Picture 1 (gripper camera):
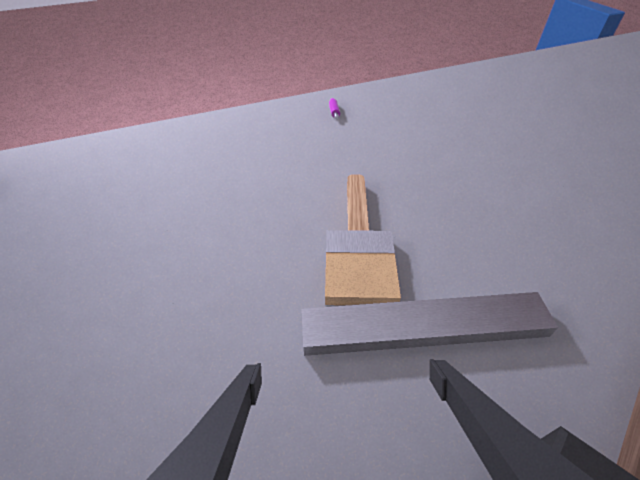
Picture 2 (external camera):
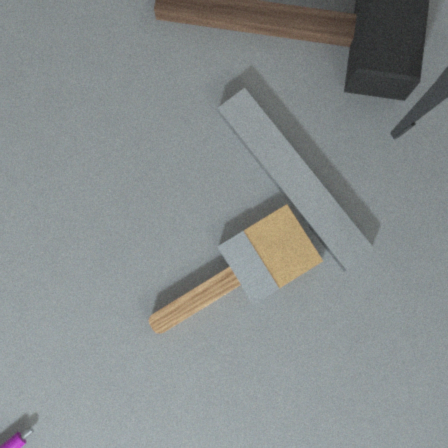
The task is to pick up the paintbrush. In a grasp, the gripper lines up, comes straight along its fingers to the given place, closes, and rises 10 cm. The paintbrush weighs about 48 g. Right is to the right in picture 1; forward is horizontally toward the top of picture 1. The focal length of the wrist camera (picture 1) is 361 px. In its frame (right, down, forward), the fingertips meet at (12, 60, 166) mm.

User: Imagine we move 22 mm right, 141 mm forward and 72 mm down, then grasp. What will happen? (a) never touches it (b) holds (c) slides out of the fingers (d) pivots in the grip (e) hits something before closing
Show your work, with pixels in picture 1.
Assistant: Open fingertips: (315, 246) and (403, 244)
Their height above the table: 13 mm
Way in: clear.
The fingers overlap it by 6 mm from their tips.
Width at the pads: 58 mm
Once gripped, the pads press on it head-on.
Weight: about 48 g
Center of mass: (359, 243)
The pads can hold that.
Answer: b

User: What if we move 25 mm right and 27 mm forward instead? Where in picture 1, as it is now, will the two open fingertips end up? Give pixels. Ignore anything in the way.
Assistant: (317, 319) and (468, 316)

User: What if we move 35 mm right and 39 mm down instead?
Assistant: (336, 402) and (479, 398)

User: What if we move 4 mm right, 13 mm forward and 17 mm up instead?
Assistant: (267, 330) and (438, 326)

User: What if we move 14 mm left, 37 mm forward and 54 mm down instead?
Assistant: (257, 350) and (377, 347)
